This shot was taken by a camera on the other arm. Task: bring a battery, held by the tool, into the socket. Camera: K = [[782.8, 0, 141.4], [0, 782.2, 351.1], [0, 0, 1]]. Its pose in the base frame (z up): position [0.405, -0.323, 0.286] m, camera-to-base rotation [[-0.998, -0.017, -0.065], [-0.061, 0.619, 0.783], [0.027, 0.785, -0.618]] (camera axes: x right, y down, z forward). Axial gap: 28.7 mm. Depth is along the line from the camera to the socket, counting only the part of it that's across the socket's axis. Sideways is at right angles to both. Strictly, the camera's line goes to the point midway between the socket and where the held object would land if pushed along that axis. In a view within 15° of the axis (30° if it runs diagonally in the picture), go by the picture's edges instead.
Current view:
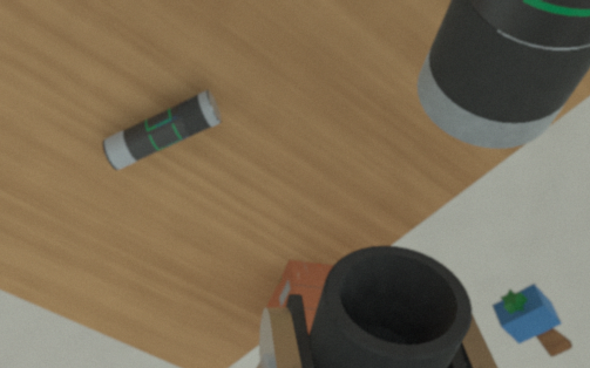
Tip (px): (484, 95)
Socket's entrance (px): (397, 297)
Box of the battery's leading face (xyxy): [416, 44, 554, 150]
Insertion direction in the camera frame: [0.00, 0.57, 0.82]
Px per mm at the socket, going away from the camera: 5.7
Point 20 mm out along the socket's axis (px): (446, 184)
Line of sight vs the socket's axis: 42 deg
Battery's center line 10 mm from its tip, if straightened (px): (522, 7)
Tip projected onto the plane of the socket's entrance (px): (408, 274)
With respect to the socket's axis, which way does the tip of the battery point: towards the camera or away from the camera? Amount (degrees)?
10 deg away
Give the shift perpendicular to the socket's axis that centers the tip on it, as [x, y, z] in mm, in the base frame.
[2.3, 0.4, 4.0]
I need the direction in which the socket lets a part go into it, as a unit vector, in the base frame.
[-0.06, 1.00, -0.06]
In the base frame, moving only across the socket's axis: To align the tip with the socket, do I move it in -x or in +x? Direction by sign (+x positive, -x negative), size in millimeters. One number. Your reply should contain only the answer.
2.3
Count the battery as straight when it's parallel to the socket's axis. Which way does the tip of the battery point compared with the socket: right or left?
Left
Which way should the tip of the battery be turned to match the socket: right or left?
Right
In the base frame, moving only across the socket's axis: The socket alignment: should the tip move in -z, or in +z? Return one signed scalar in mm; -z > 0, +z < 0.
-4.0
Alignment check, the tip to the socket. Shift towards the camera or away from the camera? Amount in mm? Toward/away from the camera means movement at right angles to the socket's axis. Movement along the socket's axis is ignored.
4.6 mm towards
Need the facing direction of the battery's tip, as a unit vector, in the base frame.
[-0.07, 0.97, -0.25]
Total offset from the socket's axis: 4.6 mm
